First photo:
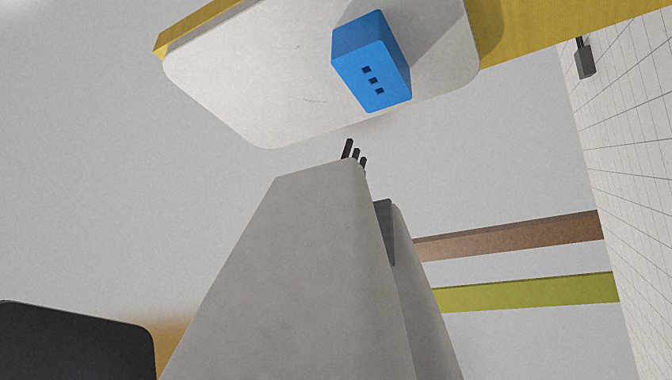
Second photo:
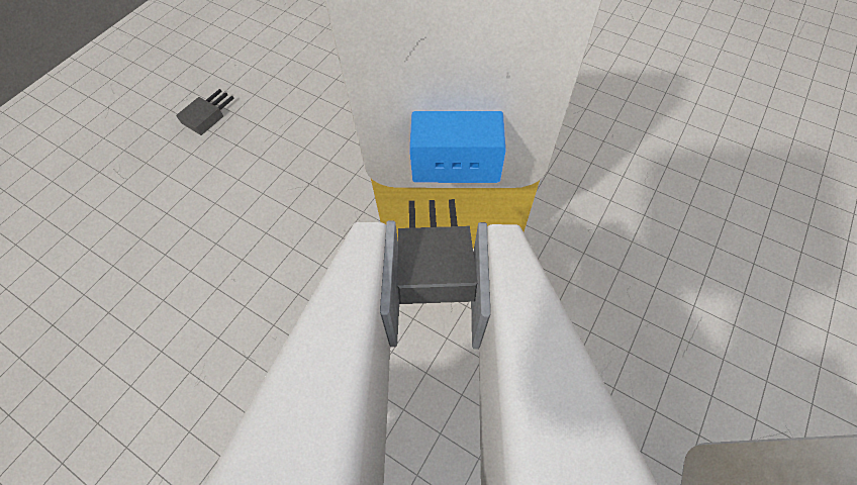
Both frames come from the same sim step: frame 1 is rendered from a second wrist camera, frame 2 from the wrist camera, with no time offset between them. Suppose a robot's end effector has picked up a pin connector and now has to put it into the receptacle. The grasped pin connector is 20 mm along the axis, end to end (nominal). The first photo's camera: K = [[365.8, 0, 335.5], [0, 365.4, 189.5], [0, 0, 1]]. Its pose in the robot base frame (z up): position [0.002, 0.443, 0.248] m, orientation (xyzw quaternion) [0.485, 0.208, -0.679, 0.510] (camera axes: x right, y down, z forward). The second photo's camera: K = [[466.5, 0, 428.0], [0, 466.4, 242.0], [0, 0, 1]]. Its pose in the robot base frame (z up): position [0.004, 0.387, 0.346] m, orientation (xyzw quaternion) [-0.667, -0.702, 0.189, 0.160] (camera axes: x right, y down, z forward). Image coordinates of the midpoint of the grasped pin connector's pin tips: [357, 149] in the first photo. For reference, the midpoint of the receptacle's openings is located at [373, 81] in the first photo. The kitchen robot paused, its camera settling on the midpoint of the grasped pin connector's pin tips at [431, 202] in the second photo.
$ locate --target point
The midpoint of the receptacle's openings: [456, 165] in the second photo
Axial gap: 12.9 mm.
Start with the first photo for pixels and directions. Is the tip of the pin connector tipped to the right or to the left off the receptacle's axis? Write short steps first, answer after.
Tip at [357, 149]
10 mm back along its center line: [345, 189]
If it were straight, that would be at [357, 189]
The difference has a component of 12.6 px to the left
At about 4.89 px/mm, that's 12.6 / 4.89 = 2.6 mm
Its back end leans asin(2.6 / 10) = 15° that way, so its tip points to the right
Final answer: Right
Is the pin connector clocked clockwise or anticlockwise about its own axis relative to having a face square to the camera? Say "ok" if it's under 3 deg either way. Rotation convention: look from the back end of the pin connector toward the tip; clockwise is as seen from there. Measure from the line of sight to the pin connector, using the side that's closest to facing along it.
Anticlockwise
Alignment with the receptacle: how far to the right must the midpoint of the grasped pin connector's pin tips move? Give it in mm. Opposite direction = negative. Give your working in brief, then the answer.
Tip at [357, 149], receptacle at [373, 81]
Gap along the axis ≈ 12.9 mm
Pushed straight in, it lands at [357, 103]
Its miss has a component of 16.6 px to the left
Scale that way ≈ 4.47 px/mm
Offset = 16.6 / 4.47 = 3.7 mm
Final answer: 3.7
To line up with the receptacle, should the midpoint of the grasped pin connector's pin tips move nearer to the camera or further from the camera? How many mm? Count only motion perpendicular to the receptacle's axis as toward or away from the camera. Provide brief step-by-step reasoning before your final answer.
The first photo: tip at [357, 149], receptacle at [373, 81]
The second photo: tip at [431, 202], receptacle at [456, 165]
Let g be the gap along the axis, d the offset away from the first photo's camera, and s the offset to the right in the first photo
s ≈ -3.7 mm
In the first photo it looks 13.9 mm out along the axis: 0.71 g + 0.7 d + 0.02 s = 13.9
In the second photo it looks 6.3 mm out along the axis: 0.79 g - 0.27 d + 0.55 s = 6.3
Solving: g = 12.9 mm, d = 6.9 mm
Final answer: Nearer, 6.9 mm
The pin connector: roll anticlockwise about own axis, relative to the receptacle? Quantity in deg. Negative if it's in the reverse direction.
-1
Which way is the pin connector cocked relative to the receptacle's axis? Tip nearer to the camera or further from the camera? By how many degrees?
Nearer, 3 deg
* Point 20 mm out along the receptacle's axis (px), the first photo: [376, 158]
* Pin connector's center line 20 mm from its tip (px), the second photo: [437, 292]
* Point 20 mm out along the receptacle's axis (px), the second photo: [457, 254]
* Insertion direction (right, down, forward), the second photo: [0.02, -0.88, 0.48]
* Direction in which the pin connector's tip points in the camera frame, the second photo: [-0.04, -0.73, 0.69]
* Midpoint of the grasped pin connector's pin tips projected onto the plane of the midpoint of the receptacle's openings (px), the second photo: [433, 145]
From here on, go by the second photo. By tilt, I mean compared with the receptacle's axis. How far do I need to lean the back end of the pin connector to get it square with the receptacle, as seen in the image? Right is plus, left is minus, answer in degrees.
-4°
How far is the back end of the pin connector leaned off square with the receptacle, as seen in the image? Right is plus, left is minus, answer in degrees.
4°
